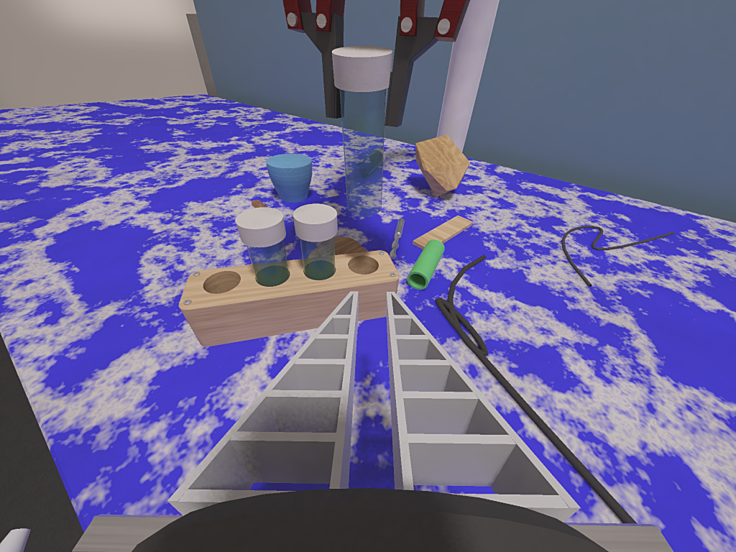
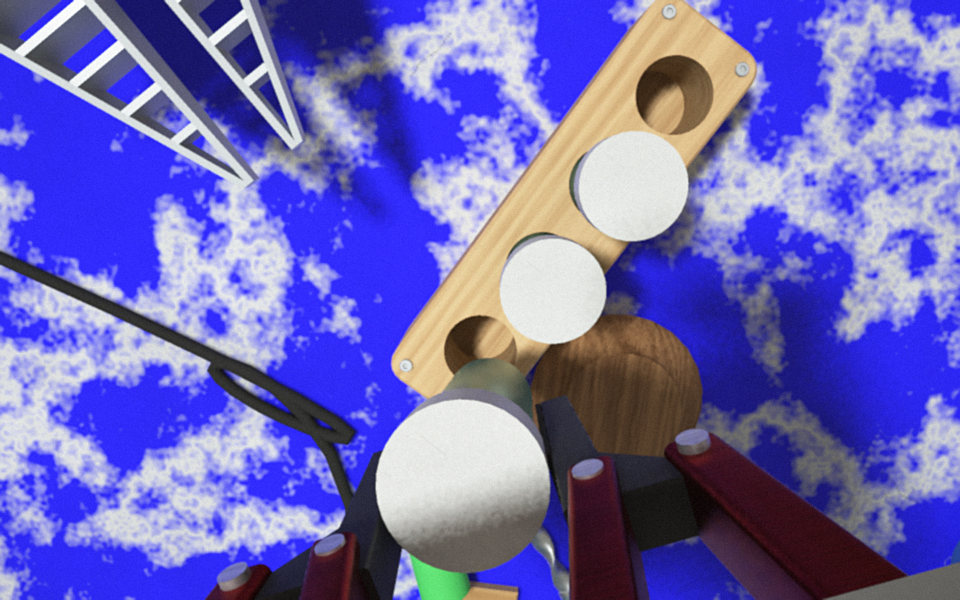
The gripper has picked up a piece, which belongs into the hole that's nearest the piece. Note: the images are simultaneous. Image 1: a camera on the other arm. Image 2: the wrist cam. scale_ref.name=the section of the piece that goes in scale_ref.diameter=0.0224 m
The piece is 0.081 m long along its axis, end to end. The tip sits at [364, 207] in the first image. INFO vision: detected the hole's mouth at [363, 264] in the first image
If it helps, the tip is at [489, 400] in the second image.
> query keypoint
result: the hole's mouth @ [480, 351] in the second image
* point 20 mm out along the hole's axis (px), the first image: [364, 242]
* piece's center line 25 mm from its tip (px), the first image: [364, 172]
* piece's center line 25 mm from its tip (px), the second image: [483, 418]
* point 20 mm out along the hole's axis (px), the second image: [478, 366]
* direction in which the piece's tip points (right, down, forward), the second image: [0.06, -0.03, 1.00]
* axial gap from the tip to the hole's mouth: 44.3 mm
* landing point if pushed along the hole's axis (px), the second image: [490, 358]
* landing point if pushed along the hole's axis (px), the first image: [362, 261]

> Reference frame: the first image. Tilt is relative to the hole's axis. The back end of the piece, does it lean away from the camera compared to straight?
No

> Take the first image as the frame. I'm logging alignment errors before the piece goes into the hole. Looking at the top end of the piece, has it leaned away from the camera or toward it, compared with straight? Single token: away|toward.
toward

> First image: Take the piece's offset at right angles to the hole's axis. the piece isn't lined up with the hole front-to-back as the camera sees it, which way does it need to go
forward, toward the camera
